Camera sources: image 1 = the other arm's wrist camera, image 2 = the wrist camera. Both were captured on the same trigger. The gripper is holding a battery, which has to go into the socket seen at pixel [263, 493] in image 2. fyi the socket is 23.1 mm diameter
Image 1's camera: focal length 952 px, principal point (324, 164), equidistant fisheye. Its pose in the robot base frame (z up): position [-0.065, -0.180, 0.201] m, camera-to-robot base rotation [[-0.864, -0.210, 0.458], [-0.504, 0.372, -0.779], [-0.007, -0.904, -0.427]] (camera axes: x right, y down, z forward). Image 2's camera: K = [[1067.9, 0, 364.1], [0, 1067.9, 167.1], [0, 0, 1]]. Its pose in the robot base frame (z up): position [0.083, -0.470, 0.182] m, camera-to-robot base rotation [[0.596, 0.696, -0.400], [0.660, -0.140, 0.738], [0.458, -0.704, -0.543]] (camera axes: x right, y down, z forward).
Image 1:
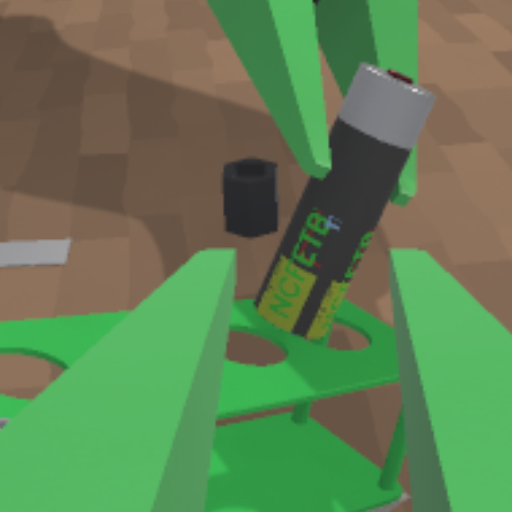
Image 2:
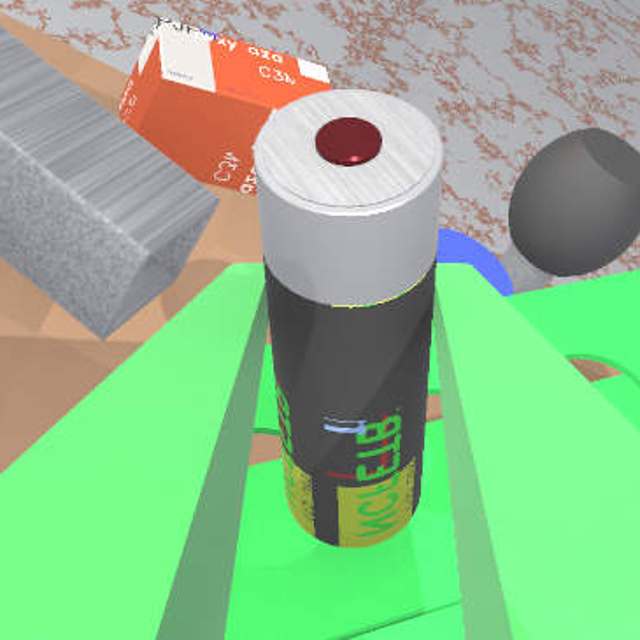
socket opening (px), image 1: (331, 331)
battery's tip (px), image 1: (289, 318)
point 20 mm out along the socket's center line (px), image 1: (348, 264)
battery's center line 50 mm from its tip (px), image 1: (366, 150)
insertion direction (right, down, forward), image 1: [-0.23, 0.95, 0.22]
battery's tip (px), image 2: (353, 485)
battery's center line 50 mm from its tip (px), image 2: (350, 268)
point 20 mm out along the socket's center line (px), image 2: (279, 425)
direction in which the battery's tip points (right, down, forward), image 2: [0.00, 0.74, 0.68]
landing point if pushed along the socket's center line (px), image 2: (349, 496)
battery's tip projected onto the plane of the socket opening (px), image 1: (286, 330)
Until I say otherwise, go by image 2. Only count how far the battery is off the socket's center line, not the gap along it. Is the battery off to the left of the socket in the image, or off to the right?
It's off to the right.
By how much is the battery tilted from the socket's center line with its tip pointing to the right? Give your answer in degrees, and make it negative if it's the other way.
+11
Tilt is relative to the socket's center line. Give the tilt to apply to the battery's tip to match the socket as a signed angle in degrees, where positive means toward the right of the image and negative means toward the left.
-11°
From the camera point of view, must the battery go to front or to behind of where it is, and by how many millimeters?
To front, 3.9 mm
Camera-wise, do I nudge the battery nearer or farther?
nearer
